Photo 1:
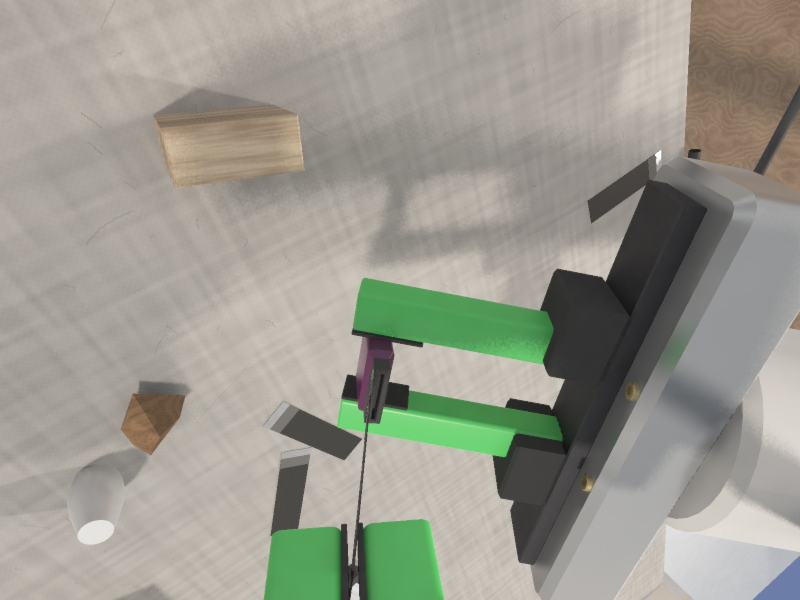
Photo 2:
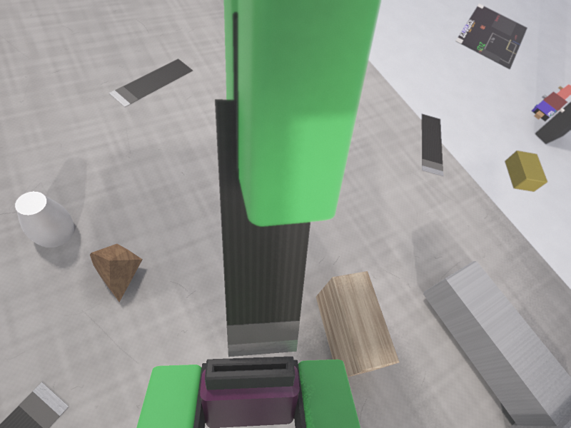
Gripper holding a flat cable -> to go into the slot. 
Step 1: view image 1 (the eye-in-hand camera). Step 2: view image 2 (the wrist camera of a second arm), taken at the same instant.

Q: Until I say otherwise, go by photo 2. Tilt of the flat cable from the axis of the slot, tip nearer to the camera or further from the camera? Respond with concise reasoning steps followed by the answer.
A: If it were straight, the flat cable would be seen about 29° from end-on
It's seen about 36° from end-on
Its back end leans 36 - 29 = 7° further from the camera, so its tip points nearer to the camera
So: nearer
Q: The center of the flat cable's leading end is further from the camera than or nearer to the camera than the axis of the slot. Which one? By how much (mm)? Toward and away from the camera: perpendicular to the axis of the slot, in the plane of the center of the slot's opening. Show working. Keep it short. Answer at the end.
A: Photo 2: tip at (262, 353), slot at (250, 366)
Photo 1: tip at (370, 392), slot at (377, 398)
Let g be the gap along the axis, d the offset away from photo 2's camera, and s the offset to the right in photo 2
s ≈ 2.6 mm
In photo 2 it looks 2.6 mm out along the axis: 0.46 g + 0.89 d - 0.03 s = 2.6
In photo 1 it looks -1.7 mm out along the axis: 0.65 g - 0.2 d - 0.73 s = -1.7
Solving: g = 1.1 mm, d = 2.5 mm
So: 2.5 mm further
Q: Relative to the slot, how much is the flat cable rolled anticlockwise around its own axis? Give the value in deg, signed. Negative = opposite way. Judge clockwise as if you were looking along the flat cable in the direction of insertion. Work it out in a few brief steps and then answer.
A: Across its tip, its midline runs from (229, 355) to (295, 350)
Matched to the slot, that would run from (229, 354) to (295, 352)
So it's rolled about 3° anticlockwise
So: 3
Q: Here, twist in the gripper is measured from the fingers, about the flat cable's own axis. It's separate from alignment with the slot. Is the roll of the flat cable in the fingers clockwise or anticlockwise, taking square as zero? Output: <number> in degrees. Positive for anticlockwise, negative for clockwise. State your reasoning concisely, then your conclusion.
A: Across its tip, its midline runs from (229, 355) to (295, 350)
Square in the fingers, that would run from (229, 358) to (294, 347)
So it's rolled about 6° clockwise
So: -6
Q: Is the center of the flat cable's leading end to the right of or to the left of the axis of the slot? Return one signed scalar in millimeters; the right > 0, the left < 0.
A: 2.6
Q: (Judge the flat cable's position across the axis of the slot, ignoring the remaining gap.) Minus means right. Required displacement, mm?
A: 2.6 mm
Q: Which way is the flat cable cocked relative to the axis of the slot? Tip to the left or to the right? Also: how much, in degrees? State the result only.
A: 0°
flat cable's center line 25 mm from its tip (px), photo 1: (363, 463)
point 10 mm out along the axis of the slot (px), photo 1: (380, 423)
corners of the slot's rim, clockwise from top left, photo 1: (379, 374), (384, 375), (375, 420), (370, 419)
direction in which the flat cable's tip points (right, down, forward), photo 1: [0.01, -0.47, 0.88]
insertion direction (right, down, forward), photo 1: [-0.11, -0.49, 0.87]
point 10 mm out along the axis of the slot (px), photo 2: (250, 341)
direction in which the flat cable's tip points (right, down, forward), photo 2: [-0.05, 0.84, 0.54]
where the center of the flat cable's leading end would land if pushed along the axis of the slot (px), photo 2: (262, 355)
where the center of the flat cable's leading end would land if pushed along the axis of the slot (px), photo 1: (370, 389)
